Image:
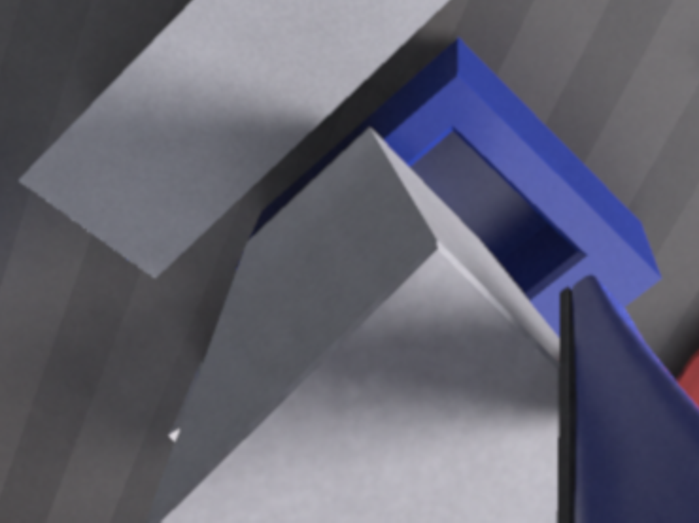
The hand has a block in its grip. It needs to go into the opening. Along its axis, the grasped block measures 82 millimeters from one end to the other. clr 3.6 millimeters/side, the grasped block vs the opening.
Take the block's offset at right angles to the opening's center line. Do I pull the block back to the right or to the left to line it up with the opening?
right
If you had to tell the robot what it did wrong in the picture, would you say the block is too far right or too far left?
I'd say it's too far left.
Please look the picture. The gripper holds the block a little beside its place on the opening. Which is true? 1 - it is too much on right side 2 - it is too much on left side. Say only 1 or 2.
2
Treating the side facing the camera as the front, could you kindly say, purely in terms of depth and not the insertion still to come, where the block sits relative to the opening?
In front of it
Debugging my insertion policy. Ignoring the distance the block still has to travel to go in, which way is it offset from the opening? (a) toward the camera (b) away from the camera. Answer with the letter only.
a
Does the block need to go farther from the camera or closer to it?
Farther from the camera, by 6.7 mm.
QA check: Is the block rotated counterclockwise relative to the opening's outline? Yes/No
No
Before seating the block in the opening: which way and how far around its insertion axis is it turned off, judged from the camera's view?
clockwise 2°
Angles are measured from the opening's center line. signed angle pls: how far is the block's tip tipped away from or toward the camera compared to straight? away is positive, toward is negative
+20°
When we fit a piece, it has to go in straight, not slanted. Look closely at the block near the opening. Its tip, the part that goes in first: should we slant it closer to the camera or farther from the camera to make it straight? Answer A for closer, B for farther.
A
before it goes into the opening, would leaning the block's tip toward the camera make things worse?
no
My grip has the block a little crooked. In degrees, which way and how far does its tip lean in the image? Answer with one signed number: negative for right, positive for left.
7°
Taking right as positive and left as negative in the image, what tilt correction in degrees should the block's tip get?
7°
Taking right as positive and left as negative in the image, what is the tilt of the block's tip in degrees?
-7°
